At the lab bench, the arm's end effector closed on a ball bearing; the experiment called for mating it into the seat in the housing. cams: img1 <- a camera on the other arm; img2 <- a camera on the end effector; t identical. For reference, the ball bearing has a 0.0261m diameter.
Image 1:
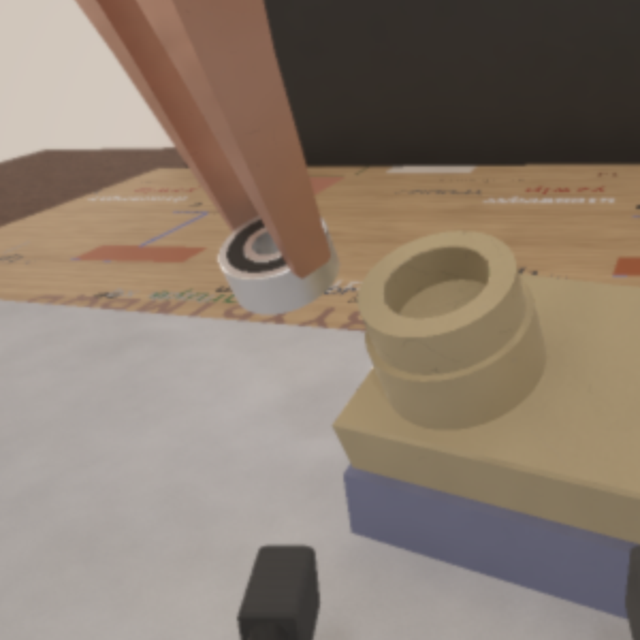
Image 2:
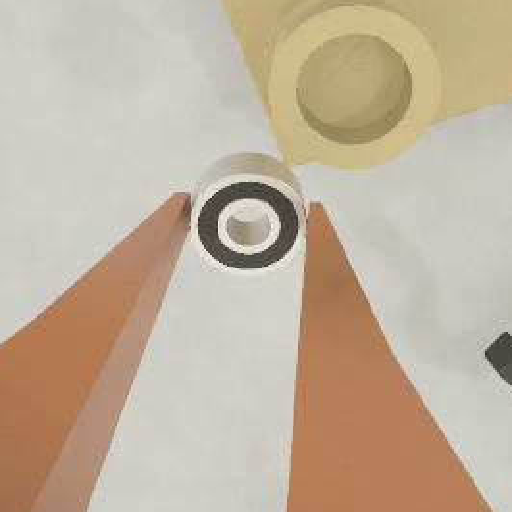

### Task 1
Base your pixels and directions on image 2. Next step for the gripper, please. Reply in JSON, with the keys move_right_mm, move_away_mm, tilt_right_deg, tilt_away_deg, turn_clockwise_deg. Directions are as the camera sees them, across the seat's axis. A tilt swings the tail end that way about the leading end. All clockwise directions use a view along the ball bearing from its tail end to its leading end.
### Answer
{"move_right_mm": 25.3, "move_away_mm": -24.0, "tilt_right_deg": -4, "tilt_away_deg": 0, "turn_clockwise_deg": 0}
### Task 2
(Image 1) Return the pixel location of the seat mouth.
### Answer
[435, 280]
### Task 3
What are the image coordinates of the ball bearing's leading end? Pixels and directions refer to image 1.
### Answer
[287, 276]
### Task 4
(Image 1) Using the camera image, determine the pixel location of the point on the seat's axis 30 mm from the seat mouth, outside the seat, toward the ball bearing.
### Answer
[401, 177]
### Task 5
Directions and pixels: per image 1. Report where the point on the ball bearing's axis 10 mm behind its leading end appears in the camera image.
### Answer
[274, 245]
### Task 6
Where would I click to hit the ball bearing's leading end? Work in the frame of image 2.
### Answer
[248, 203]
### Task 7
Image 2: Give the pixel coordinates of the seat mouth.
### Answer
[354, 91]
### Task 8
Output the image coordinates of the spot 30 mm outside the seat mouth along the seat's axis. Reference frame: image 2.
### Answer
[367, 140]
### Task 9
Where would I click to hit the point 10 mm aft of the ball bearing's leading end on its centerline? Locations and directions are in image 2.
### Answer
[248, 224]
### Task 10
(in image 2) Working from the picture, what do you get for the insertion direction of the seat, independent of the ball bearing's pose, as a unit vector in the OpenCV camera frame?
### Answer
[0.00, -0.41, 0.91]
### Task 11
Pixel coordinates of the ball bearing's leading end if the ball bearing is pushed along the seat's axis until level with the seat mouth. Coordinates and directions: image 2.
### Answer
[250, 185]
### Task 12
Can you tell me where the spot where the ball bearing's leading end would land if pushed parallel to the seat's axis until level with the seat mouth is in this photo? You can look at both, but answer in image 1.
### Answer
[301, 305]
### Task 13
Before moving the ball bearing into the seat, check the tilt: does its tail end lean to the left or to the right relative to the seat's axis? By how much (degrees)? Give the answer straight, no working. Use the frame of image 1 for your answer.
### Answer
2° right
